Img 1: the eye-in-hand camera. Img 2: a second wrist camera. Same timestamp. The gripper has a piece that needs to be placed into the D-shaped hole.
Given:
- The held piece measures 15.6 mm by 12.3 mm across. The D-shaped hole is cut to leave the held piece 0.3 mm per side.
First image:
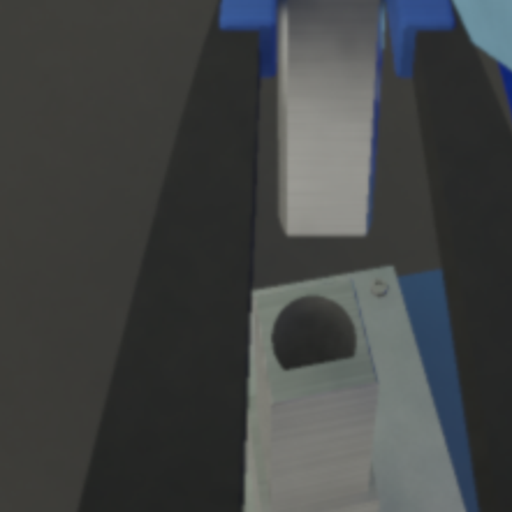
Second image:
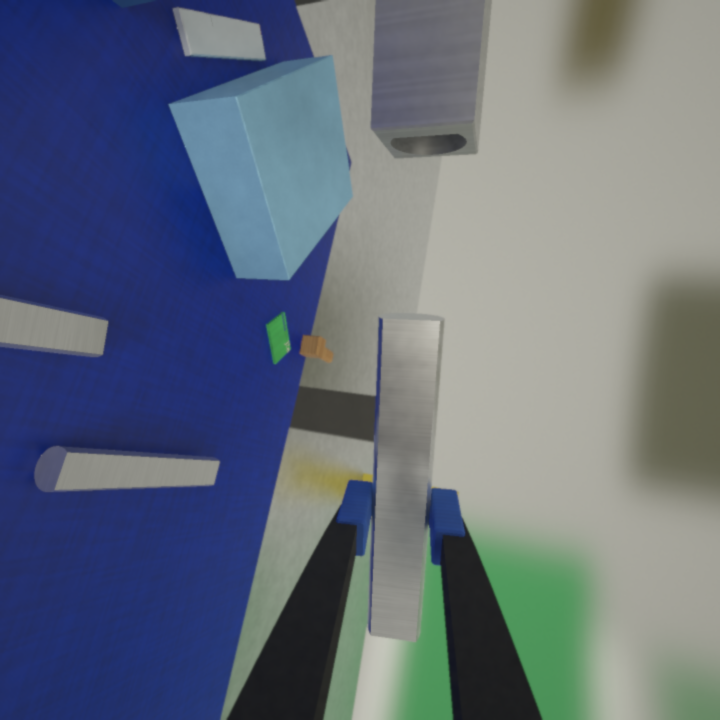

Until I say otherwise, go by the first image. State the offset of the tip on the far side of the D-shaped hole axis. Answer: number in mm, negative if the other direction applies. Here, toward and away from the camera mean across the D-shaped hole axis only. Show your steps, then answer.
The first image: tip at (325, 211), D-shaped hole at (314, 338)
The second image: tip at (411, 317), D-shaped hole at (428, 143)
Let g be the gap along the axis, d the offset away from the first image's camera, and s the offset to the right in the first image
s ≈ 1.1 mm
In the first image it looks 18.3 mm out along the axis: 0.47 g + 0.88 d - 0.01 s = 18.3
In the second image it looks 36.1 mm out along the axis: 0.96 g + 0.29 d - 0.02 s = 36.1
Solving: g = 37.4 mm, d = 0.8 mm
Answer: 0.8
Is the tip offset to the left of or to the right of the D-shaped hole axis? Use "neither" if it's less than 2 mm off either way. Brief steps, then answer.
Tip at (325, 211), D-shaped hole at (314, 338)
Gap along the axis ≈ 37.5 mm
Pushed straight in, it lands at (320, 334)
Its miss has a component of 5.9 px right
Scale that way ≈ 5.3 px/mm
Offset = 5.9 / 5.3 = 1.1 mm
Answer: neither
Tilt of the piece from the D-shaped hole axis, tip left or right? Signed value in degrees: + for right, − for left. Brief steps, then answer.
Tip at (325, 211)
30 mm back along its center line: (329, 82)
If it were straight, that would be at (330, 88)
The difference has a component of 1.9 px left
At about 6.57 px/mm, that's 1.9 / 6.57 = 0.3 mm
Its rear end leans asin(0.3 / 30) = 1° that way, so its tip points right
Answer: 1
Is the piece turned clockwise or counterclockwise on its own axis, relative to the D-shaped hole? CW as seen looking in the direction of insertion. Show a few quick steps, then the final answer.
Across its tip, its midline runs from (279, 211) to (371, 211)
Matched to the D-shaped hole, that would run from (280, 218) to (370, 203)
So it's rolled about 11° clockwise
Answer: Clockwise
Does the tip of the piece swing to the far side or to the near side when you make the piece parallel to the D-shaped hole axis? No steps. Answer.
Far side
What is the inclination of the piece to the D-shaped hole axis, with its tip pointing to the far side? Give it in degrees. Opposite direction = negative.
-2
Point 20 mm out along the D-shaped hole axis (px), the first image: (316, 276)
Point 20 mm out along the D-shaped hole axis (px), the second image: (421, 240)
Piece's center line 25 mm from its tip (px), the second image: (405, 415)
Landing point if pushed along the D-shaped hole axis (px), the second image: (422, 144)
